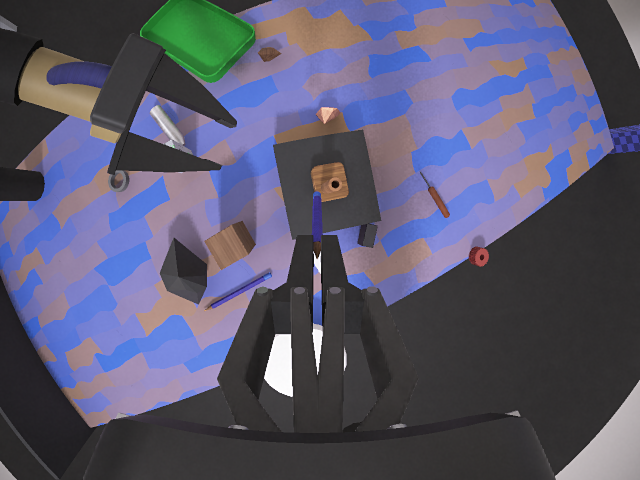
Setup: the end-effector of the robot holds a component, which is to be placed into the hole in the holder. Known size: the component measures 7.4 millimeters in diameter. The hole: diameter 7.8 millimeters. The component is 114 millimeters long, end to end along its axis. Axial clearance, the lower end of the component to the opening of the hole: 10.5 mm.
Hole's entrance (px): [335, 184]
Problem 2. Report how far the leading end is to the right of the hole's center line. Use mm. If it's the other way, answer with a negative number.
-18.9
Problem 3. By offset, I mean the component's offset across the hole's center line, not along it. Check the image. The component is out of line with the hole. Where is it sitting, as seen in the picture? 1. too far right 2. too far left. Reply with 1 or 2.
2
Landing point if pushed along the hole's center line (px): [315, 195]
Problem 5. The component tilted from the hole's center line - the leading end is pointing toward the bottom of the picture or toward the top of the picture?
Up
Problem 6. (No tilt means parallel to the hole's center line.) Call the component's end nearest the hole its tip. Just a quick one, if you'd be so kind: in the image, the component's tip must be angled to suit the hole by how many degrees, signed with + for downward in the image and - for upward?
+20°
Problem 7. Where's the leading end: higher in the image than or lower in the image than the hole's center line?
Lower
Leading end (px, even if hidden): [317, 194]
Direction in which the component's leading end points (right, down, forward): [-0.01, -0.45, 0.89]
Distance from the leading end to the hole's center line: 21.7 mm
